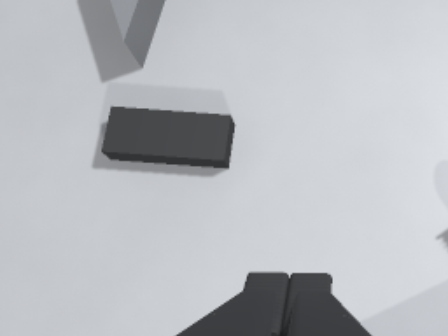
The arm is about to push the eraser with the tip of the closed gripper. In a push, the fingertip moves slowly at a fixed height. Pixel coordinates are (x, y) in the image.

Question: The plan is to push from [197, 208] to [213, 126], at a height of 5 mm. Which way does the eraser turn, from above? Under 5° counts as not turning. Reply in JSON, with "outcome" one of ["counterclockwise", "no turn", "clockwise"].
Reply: {"outcome": "counterclockwise"}

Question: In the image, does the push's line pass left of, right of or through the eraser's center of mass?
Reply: Right of it

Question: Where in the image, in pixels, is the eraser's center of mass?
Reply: [170, 137]
